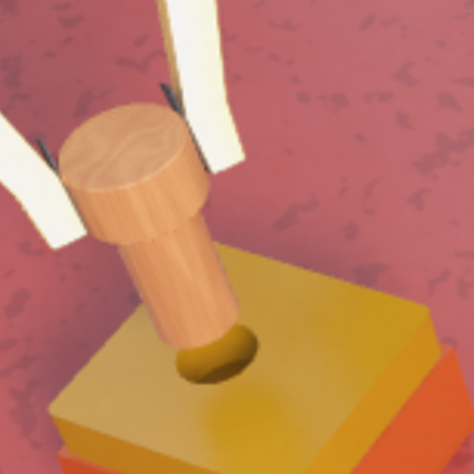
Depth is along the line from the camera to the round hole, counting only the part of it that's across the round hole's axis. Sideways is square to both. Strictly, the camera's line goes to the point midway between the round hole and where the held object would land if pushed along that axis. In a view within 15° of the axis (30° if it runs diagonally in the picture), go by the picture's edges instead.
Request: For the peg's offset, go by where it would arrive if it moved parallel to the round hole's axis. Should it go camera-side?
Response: No.
